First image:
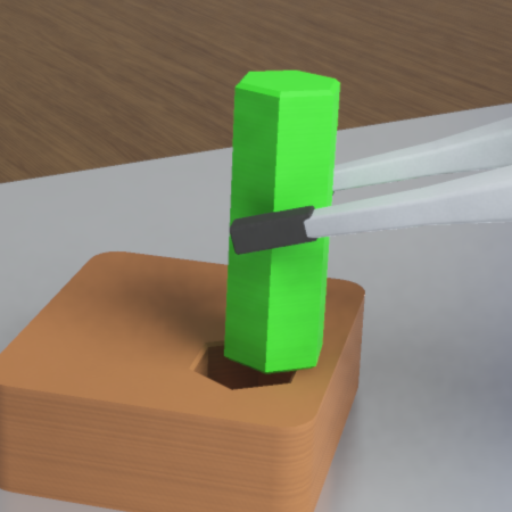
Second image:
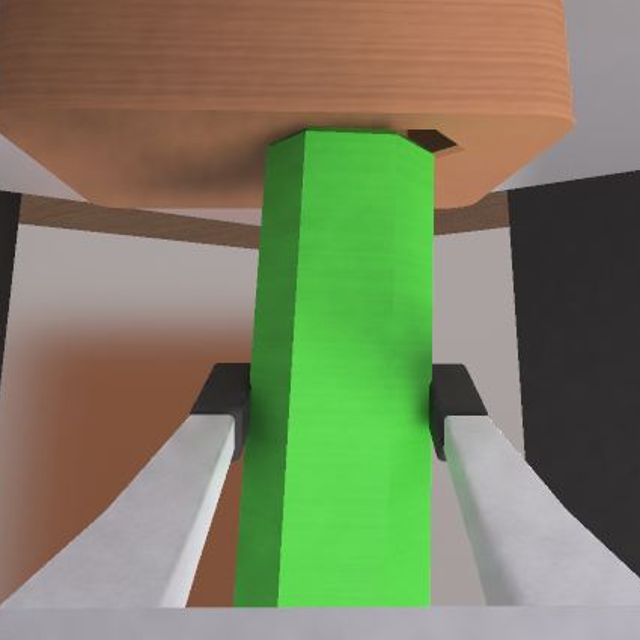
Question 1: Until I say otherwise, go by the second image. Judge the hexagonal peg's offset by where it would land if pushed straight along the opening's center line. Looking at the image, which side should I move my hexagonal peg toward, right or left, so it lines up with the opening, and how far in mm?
Right, 4.8 mm
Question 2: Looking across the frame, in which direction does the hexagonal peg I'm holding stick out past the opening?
To the left.
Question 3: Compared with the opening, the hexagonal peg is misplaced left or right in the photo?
Left
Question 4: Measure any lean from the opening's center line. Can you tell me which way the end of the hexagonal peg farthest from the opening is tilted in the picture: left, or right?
Left
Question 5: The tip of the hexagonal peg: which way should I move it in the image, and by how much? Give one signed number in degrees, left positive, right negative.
3°
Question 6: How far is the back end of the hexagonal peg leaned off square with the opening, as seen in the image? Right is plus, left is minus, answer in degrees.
-3°
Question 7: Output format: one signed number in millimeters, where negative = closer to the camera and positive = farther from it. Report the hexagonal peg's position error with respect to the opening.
-6.8
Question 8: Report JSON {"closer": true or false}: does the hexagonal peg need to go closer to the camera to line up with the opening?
{"closer": false}
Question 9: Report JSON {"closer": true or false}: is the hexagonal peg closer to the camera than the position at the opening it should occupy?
{"closer": true}
